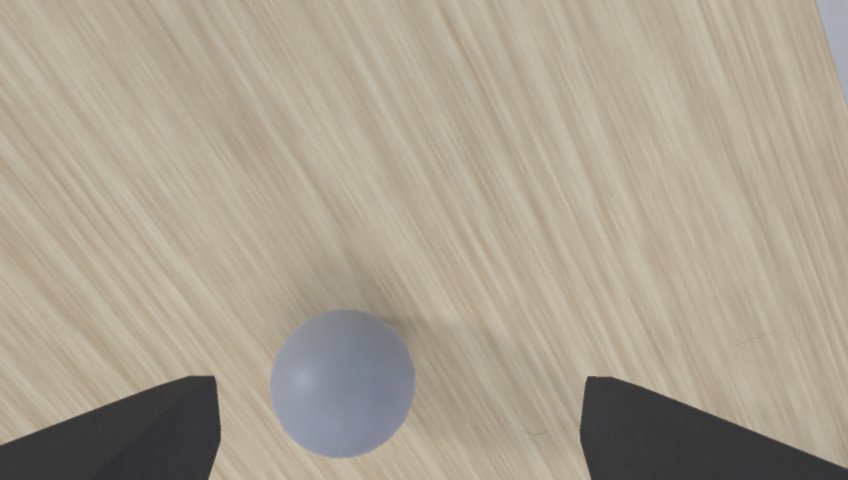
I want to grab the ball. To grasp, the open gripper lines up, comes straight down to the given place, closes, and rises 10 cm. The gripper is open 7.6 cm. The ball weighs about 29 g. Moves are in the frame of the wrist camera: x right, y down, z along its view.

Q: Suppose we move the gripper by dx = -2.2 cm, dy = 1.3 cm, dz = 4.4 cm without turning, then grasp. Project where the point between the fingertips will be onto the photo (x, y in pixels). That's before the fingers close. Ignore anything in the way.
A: (333, 405)

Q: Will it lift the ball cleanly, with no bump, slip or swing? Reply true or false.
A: false

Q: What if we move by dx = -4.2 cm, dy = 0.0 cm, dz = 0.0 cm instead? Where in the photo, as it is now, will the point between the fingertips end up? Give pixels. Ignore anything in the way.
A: (204, 406)

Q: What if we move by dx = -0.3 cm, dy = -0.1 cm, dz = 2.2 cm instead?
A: (396, 376)

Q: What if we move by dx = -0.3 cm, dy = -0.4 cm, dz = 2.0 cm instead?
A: (395, 366)

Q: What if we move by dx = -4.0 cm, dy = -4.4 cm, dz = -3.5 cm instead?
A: (121, 180)

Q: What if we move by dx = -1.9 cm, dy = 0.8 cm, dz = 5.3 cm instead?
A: (346, 380)
